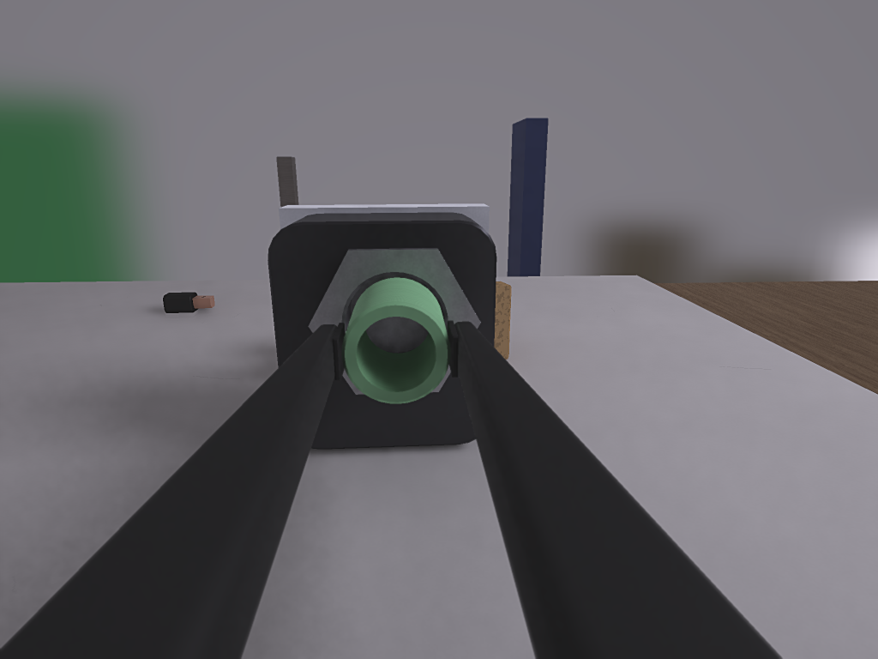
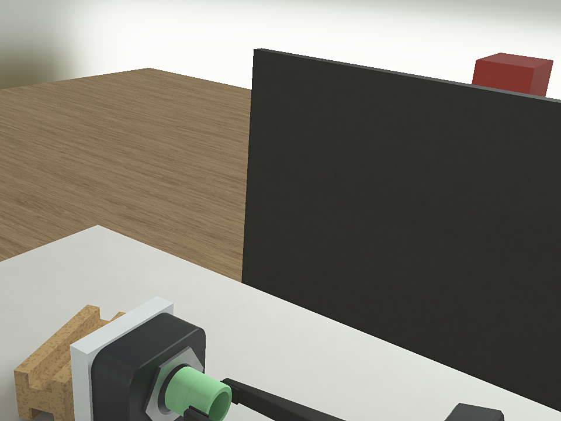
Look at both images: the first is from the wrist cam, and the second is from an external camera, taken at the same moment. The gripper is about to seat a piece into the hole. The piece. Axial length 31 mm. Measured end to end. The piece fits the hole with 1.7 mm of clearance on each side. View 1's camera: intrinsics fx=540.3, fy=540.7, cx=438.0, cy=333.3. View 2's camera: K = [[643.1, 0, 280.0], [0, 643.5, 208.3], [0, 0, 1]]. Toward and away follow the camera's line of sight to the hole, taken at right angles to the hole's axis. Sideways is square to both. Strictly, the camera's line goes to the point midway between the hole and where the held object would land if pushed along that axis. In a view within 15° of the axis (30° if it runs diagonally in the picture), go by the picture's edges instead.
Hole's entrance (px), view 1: [395, 324]
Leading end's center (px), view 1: [397, 322]
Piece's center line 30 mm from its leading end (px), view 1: [396, 353]
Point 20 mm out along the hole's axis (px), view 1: [394, 344]
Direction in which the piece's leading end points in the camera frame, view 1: [-0.06, -0.30, 0.95]
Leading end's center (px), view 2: [180, 387]
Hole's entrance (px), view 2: [176, 388]
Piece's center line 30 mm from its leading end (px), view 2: [217, 407]
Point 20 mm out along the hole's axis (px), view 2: [200, 401]
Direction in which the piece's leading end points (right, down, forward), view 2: [-0.84, -0.26, 0.48]
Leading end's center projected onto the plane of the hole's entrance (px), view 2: [176, 386]
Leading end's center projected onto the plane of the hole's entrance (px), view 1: [397, 319]

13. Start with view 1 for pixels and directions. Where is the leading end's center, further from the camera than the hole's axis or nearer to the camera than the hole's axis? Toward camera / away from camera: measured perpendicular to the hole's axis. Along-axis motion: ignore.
Nearer
